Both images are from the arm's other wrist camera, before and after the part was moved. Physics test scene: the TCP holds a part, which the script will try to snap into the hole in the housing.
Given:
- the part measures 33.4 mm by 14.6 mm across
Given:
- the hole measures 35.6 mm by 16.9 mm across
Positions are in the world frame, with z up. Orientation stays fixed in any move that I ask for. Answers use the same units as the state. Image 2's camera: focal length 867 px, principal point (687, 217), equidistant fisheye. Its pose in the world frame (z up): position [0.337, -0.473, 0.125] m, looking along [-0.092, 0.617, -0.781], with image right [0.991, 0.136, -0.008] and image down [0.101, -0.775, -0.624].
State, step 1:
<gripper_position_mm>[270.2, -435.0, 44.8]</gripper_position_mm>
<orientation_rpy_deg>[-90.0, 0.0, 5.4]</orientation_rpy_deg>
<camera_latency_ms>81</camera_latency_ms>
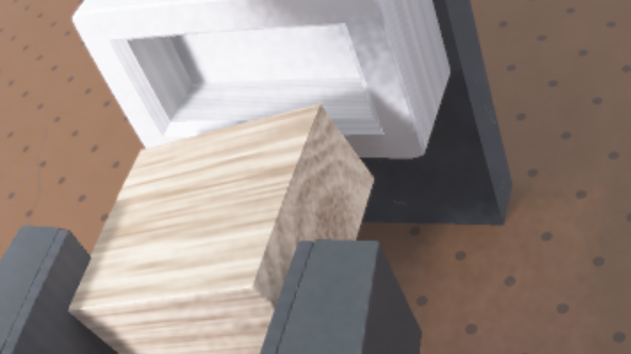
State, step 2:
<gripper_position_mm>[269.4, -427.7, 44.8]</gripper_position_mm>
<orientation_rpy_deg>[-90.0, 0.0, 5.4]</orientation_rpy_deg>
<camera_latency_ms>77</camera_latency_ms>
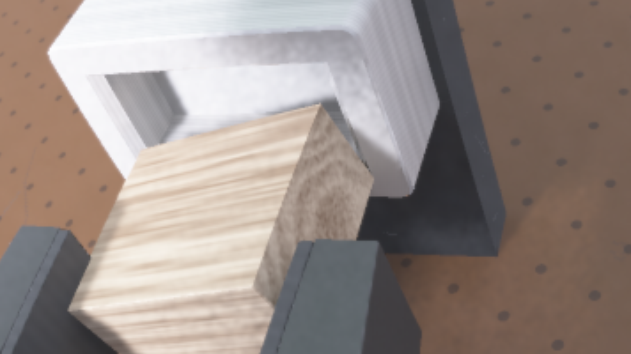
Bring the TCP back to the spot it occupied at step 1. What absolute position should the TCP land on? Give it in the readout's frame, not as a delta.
[270.2, -435.0, 44.8]
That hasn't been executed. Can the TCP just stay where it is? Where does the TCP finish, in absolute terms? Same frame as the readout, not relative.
[269.4, -427.7, 44.8]
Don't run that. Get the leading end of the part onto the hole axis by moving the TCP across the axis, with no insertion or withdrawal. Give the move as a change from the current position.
[-1.9, -0.2, 7.2]
